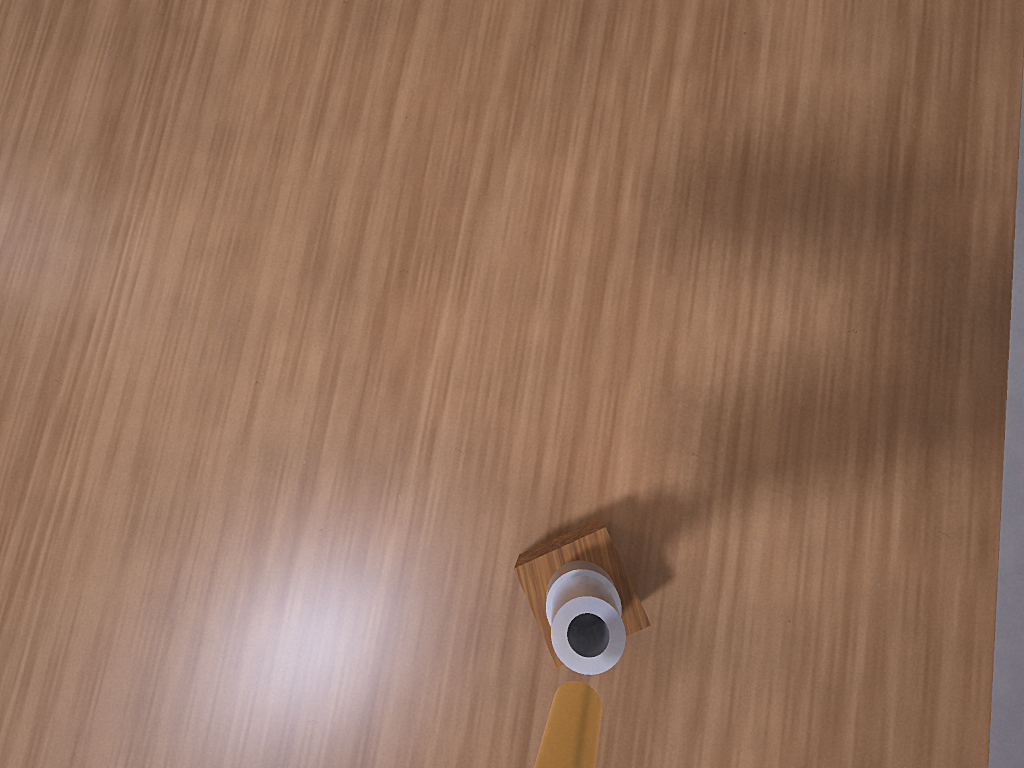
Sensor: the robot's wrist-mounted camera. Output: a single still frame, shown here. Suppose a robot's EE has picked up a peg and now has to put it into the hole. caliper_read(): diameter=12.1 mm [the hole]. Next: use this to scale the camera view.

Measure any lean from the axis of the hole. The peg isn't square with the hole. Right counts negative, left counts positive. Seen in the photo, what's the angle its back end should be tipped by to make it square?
-10°

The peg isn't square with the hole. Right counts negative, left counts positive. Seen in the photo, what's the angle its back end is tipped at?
10°

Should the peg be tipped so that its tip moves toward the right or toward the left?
Its tip should move toward the left.

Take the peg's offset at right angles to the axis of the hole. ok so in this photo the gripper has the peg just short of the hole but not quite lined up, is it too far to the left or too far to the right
too far to the left

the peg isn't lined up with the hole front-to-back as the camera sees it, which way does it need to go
forward, toward the camera

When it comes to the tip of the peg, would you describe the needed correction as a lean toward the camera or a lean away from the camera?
Away

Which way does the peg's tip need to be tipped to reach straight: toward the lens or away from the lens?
Away from the lens, by 6°.
